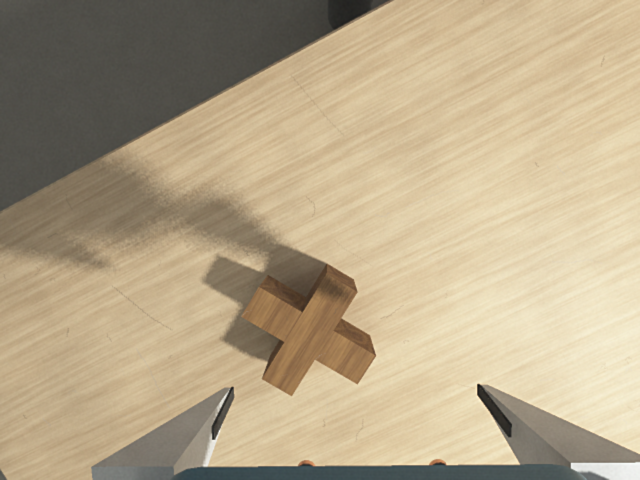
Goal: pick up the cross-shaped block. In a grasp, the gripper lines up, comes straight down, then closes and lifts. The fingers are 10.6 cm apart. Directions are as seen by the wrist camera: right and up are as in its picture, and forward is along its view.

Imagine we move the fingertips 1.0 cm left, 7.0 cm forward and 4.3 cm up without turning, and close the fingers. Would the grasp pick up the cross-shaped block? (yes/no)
no

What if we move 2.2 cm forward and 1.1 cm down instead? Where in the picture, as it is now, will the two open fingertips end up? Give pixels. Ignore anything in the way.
(243, 396) and (457, 393)

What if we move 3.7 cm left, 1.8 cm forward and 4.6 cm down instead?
(167, 471) and (384, 470)

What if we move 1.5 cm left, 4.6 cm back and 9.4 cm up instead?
(156, 155) and (489, 146)

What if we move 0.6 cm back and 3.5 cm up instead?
(230, 314) and (483, 310)
